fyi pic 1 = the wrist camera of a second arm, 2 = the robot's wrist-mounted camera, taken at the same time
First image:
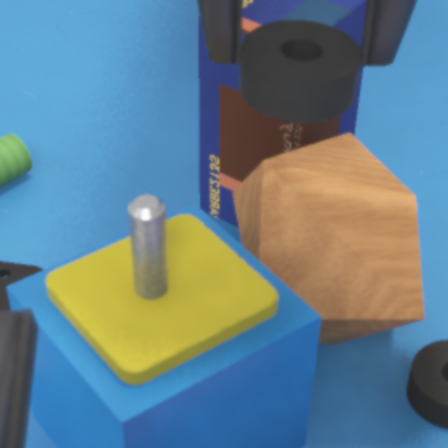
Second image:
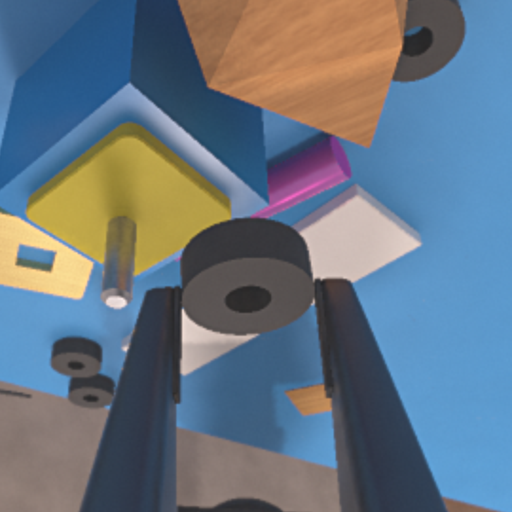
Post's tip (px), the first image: [146, 202]
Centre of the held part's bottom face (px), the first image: [297, 90]
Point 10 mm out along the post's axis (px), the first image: [144, 164]
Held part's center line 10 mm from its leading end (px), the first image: [301, 50]
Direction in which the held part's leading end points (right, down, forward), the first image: [-0.05, 0.66, 0.75]
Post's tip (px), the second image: [116, 302]
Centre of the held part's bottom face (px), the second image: [244, 260]
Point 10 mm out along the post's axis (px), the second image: [113, 335]
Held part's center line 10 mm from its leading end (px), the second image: [248, 299]
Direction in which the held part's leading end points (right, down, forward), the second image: [-0.05, -0.85, 0.52]
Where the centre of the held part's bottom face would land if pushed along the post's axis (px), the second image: [242, 220]
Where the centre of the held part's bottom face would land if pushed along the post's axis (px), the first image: [293, 130]

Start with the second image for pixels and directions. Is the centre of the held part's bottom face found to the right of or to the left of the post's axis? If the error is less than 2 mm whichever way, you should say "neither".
Right

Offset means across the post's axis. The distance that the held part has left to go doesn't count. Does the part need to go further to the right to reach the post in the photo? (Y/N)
N

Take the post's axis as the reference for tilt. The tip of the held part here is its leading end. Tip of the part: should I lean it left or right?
Right.

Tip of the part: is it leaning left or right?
Left.

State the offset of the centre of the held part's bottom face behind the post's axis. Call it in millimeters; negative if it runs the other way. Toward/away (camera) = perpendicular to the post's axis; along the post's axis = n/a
-32.4

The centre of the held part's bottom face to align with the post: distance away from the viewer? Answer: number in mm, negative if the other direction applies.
32.4
